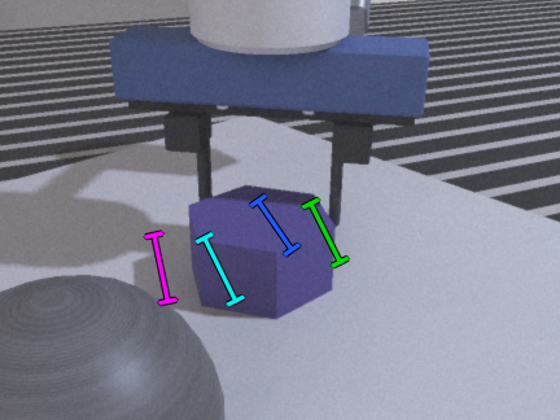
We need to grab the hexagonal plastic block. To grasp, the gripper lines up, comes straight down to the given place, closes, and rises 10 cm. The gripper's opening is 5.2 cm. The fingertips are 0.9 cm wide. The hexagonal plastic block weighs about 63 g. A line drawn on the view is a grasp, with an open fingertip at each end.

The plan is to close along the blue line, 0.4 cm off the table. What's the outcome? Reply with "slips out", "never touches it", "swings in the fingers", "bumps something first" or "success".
bumps something first
